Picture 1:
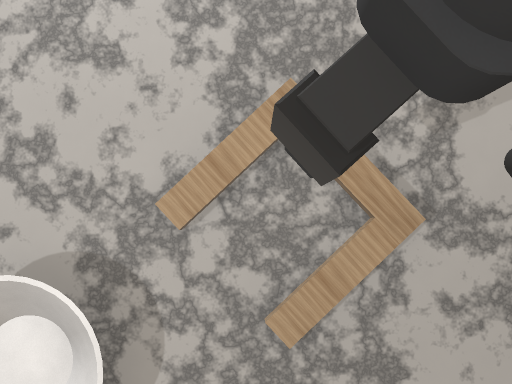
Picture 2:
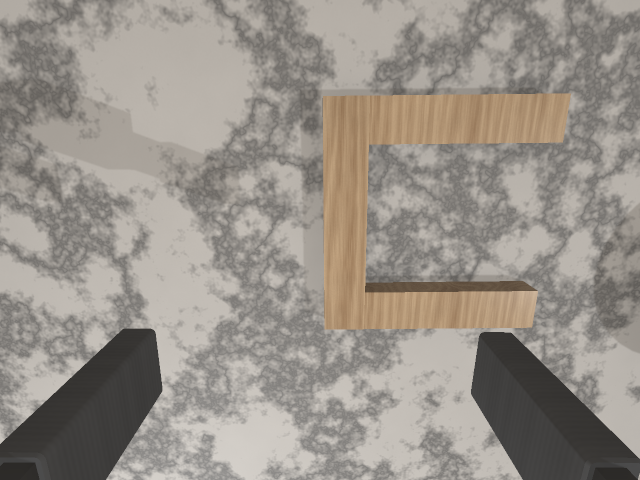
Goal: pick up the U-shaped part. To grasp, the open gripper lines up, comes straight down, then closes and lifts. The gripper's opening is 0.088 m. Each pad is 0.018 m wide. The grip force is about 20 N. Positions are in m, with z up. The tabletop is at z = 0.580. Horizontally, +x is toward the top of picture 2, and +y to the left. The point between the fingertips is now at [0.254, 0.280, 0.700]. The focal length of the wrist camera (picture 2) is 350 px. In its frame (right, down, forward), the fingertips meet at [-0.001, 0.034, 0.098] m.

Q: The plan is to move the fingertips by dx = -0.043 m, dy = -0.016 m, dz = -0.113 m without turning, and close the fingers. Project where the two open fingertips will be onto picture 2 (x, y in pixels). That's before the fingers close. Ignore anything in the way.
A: [274, 313] and [414, 314]

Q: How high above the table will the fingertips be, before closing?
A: 0.007 m

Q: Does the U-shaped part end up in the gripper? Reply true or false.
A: false

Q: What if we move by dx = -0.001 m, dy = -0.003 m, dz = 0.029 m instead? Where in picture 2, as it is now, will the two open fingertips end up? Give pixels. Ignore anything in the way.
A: [114, 449] and [550, 453]
